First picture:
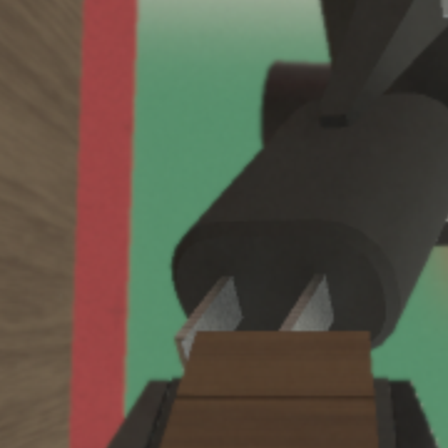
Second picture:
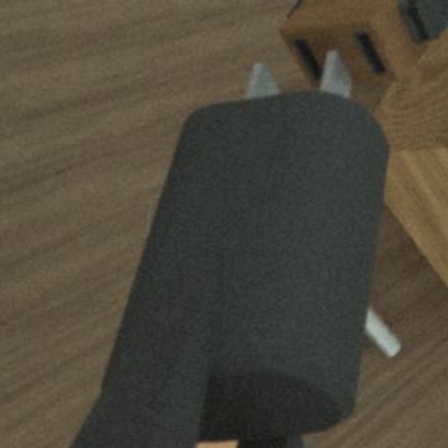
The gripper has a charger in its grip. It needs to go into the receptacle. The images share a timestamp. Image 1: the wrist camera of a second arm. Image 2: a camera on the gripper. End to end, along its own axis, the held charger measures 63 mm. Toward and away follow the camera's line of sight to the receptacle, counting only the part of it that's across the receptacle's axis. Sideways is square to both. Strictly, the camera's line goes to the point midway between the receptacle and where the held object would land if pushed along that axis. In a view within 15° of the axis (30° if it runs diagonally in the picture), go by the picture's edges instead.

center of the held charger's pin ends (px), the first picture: (233, 363)
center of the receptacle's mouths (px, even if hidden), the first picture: (283, 375)
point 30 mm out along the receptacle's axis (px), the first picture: (293, 283)
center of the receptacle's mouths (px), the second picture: (339, 56)
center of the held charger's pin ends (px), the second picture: (303, 70)
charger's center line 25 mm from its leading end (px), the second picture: (278, 185)
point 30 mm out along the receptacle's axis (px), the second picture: (239, 178)
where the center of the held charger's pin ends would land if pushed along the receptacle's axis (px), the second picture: (311, 61)
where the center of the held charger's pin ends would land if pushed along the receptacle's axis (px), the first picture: (231, 372)
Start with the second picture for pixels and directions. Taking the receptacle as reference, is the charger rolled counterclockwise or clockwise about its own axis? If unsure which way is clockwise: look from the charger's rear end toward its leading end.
clockwise
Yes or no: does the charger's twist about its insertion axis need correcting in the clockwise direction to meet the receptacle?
No
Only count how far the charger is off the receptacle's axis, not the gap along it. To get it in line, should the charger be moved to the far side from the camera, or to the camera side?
To the camera side, 5.3 mm.
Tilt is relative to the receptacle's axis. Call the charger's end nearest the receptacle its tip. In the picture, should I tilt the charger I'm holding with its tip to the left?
No
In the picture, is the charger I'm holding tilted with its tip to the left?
Yes
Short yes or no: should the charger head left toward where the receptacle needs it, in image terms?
No
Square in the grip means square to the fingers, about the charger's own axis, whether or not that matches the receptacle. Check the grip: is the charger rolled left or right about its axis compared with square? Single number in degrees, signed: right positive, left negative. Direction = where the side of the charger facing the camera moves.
0
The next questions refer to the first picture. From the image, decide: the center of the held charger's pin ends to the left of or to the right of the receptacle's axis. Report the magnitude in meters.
left, 0.0059 m
